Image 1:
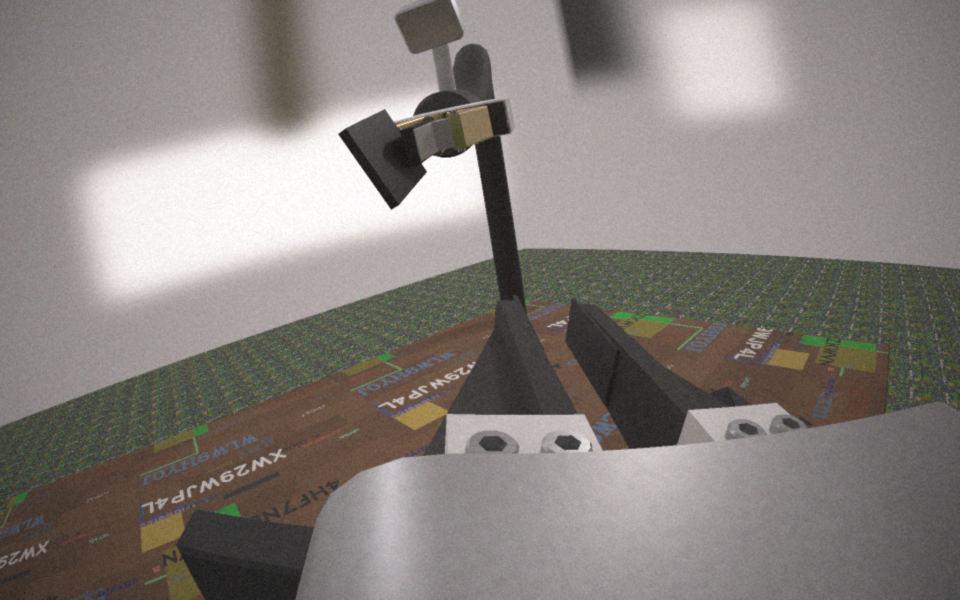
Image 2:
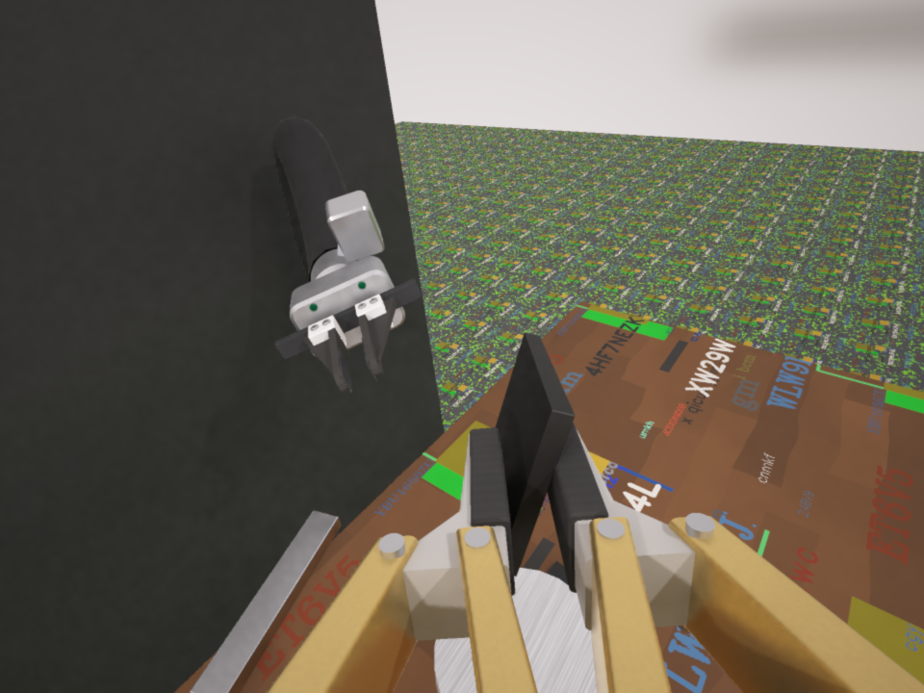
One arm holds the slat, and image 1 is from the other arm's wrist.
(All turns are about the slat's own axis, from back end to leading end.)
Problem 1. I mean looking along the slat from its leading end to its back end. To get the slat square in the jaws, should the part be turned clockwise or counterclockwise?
clockwise

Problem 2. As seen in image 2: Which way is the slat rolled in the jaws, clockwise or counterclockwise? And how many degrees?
clockwise, 19.5°
